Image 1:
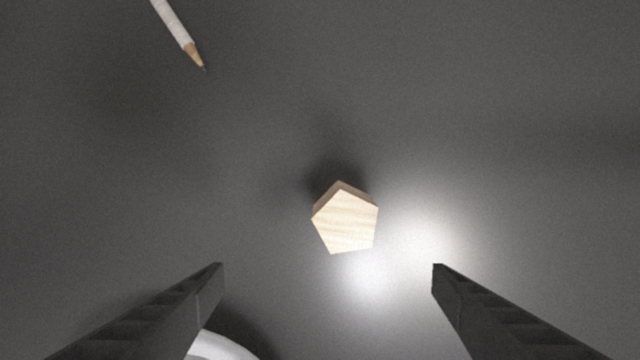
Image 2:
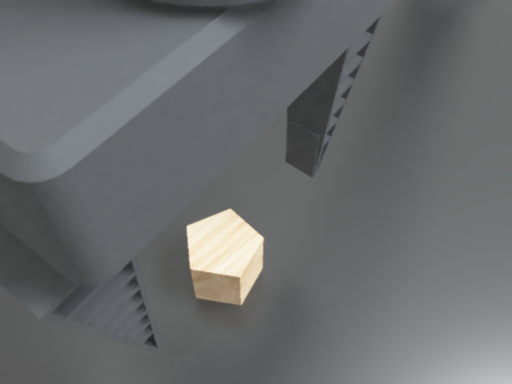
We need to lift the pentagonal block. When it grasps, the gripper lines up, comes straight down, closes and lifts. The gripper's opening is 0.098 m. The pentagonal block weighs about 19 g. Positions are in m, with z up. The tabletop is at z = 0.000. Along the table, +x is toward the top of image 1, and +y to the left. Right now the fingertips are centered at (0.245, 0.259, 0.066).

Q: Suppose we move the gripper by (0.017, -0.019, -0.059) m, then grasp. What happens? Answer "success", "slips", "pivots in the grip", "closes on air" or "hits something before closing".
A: success

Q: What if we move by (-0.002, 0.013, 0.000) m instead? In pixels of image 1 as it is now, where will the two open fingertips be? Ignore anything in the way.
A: (198, 280) and (404, 281)

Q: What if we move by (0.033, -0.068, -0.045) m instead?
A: (359, 191) and (523, 190)
